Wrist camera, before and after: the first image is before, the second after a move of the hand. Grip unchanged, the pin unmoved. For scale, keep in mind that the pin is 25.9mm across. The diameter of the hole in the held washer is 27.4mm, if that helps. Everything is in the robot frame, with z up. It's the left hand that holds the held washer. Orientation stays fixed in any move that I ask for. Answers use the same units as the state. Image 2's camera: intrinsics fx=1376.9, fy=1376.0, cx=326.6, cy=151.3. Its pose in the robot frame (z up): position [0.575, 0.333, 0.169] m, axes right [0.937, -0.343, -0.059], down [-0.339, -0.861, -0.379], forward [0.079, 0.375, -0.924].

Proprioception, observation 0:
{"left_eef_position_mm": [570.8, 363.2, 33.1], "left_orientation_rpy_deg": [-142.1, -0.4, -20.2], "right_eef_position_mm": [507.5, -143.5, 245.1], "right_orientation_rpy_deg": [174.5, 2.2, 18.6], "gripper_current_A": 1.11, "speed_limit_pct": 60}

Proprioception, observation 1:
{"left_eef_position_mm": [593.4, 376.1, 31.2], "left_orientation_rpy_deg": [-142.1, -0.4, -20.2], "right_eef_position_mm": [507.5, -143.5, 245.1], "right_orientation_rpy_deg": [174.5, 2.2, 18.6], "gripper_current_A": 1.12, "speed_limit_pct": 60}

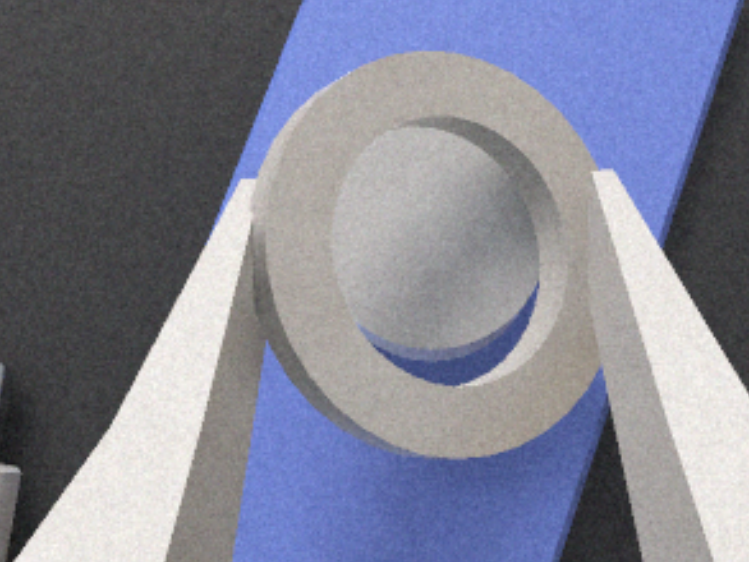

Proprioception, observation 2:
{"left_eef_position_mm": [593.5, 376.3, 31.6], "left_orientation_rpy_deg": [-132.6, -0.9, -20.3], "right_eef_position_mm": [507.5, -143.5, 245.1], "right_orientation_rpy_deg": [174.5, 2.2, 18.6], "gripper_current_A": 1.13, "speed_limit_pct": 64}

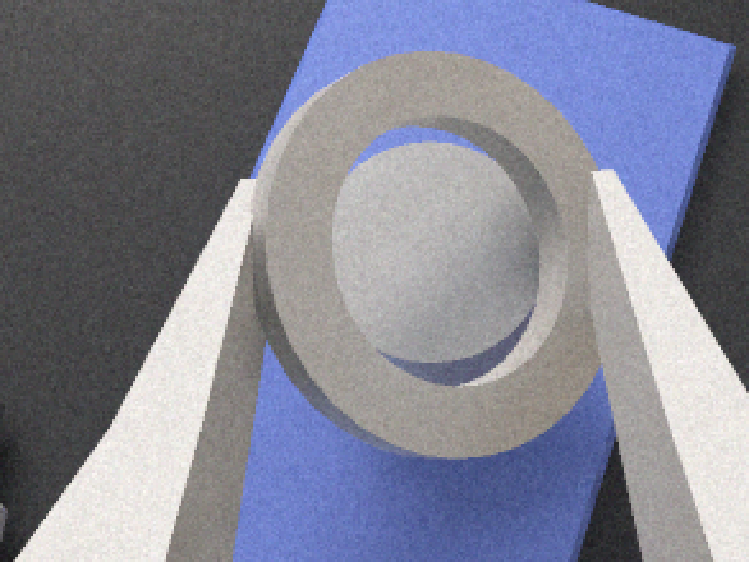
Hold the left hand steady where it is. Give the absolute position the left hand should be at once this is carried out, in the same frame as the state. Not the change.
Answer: [593.5, 376.3, 31.6]
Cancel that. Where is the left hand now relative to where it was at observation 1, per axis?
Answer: [0.1, 0.2, 0.4]
